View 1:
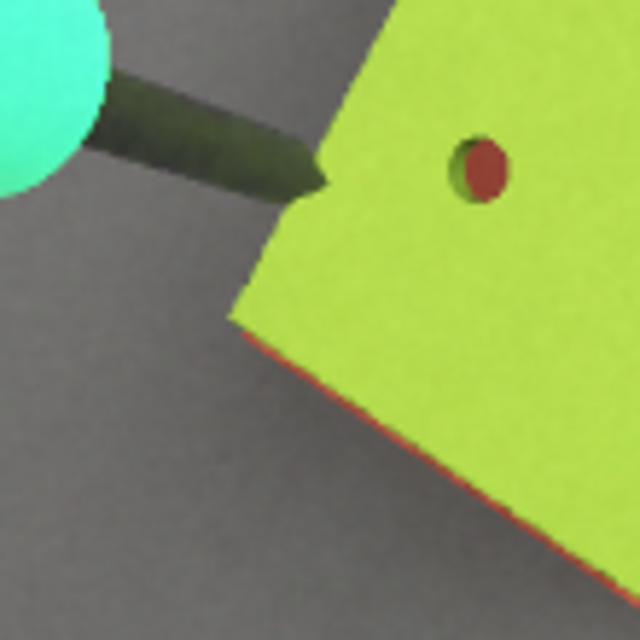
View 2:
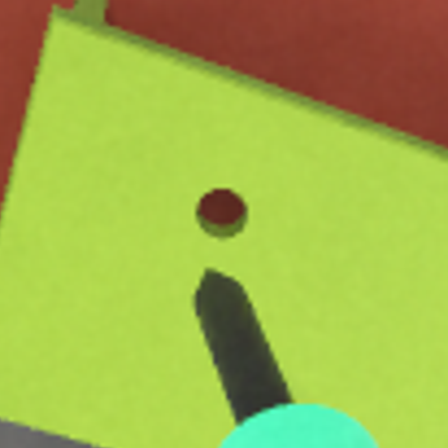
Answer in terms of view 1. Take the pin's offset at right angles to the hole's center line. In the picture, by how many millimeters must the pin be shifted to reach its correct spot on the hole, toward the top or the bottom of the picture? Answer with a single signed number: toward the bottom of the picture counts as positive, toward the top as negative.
-0.8 mm
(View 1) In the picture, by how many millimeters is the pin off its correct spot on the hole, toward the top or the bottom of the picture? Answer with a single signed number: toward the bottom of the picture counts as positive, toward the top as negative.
+0.8 mm
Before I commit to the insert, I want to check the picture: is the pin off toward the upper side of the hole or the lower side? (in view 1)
It's off toward the lower side in the picture.
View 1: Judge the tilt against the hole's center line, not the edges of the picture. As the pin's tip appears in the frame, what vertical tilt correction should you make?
Tip tilted up
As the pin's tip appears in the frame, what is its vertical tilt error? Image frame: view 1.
Tip tilted down
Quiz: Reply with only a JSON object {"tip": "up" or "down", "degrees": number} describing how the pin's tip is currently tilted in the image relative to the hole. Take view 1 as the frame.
{"tip": "down", "degrees": 8}
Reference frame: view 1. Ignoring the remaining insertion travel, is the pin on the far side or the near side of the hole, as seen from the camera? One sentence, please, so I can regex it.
It is on the far side.
